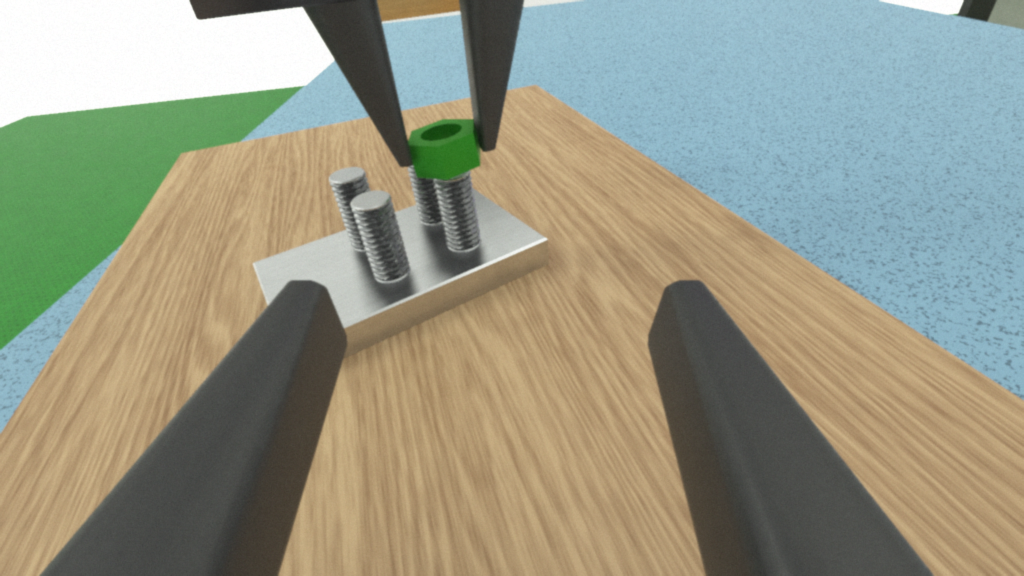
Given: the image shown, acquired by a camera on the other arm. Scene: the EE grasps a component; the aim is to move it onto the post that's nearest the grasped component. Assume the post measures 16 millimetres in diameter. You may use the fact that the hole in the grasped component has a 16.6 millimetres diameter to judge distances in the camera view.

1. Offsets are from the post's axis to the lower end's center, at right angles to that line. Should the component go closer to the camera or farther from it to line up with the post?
Farther
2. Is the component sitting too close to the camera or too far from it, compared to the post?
Too close
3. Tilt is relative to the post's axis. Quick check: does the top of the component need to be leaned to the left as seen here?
No.
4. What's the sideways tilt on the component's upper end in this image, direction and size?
Left, 4.4°
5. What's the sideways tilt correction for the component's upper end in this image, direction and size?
Right, 4.4°
